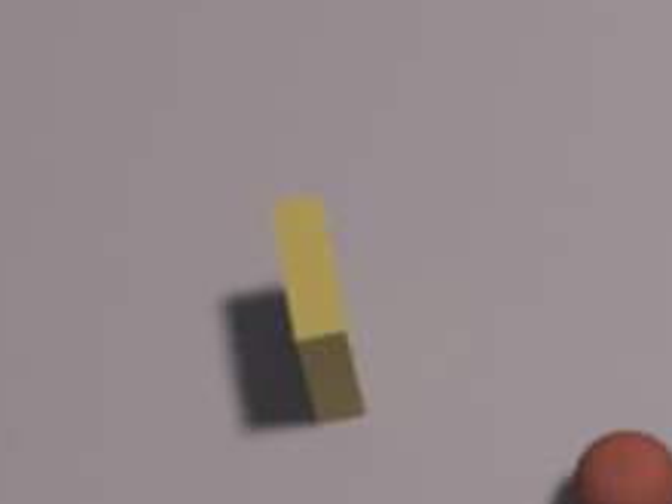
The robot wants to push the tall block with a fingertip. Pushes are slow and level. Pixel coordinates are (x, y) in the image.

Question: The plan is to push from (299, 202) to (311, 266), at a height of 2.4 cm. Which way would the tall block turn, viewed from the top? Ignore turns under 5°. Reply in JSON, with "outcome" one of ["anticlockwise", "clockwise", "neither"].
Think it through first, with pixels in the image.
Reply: In the image, it goes mostly down.
The center of mass is at (319, 311). Projected to the push's height, it's at (322, 322).
The push's line passes through the center of mass.
Pushing down, through the center of mass, slides it with almost no turn.
Answer: {"outcome": "neither"}
